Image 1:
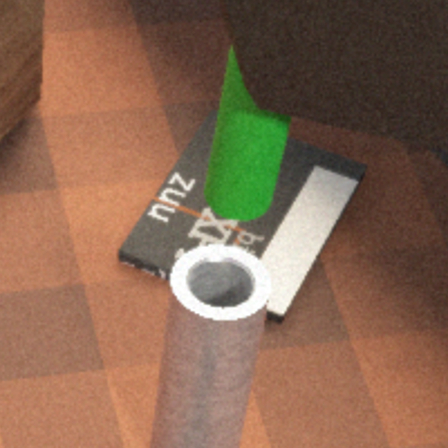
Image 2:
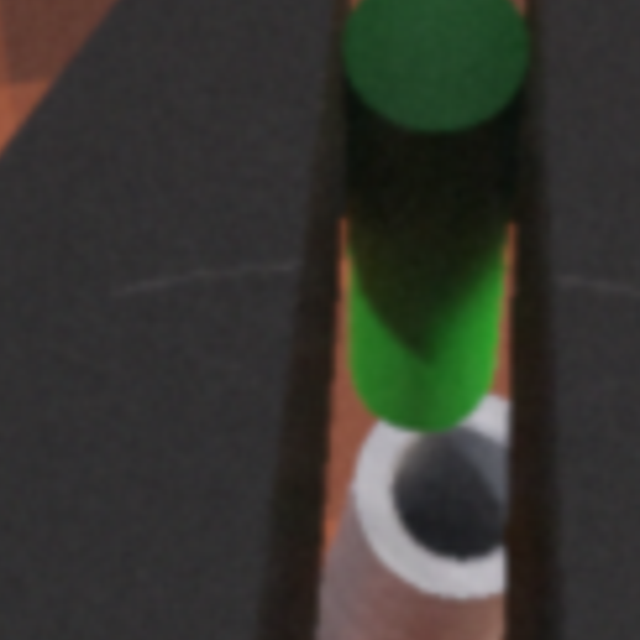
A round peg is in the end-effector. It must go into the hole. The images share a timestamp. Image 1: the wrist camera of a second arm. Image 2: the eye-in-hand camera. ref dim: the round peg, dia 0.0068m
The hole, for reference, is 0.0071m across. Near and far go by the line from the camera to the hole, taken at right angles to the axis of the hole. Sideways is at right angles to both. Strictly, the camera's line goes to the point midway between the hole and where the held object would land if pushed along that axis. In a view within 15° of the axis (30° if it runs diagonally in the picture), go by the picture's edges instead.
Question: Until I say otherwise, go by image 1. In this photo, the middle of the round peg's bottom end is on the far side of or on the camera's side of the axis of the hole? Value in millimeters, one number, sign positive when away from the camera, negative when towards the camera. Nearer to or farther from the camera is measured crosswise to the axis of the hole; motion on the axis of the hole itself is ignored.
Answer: -4.2
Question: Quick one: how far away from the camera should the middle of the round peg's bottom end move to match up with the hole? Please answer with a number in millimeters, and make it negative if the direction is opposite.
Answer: +4.2
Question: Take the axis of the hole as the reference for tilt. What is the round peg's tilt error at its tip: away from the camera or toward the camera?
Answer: The tip is off by 6° away from the camera.
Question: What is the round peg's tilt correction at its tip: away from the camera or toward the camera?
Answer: The tip needs 6° toward the camera.
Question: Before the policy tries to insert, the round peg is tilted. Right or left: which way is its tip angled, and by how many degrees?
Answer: Left, 2 degrees
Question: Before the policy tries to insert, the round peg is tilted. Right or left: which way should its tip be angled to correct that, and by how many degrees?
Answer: Right, 2 degrees
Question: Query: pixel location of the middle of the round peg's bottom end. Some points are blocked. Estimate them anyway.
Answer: x=238, y=193
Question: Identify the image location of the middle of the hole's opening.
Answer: x=221, y=281
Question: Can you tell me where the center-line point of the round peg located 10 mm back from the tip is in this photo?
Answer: x=252, y=127
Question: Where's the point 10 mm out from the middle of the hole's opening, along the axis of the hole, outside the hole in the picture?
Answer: x=231, y=217
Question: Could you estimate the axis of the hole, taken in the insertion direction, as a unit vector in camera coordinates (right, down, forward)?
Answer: [-0.04, 0.61, 0.79]
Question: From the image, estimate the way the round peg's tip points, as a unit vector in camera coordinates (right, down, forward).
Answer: [-0.05, 0.52, 0.85]
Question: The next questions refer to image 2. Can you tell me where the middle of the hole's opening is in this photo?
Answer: x=459, y=490
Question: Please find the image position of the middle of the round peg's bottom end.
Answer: x=422, y=362
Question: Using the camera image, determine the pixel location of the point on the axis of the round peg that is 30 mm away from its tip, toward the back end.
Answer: x=434, y=92
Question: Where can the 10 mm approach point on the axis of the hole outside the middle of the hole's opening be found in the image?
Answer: x=486, y=426
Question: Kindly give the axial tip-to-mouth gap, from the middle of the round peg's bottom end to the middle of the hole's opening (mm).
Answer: 17.6 mm
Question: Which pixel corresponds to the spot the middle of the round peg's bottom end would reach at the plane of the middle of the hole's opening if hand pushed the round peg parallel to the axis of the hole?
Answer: x=380, y=481
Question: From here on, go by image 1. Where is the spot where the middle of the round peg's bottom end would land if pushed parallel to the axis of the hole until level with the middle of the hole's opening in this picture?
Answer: x=219, y=310
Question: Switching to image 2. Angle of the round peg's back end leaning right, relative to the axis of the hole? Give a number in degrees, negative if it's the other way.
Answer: -6
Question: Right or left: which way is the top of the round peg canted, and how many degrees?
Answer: Left, 6 degrees
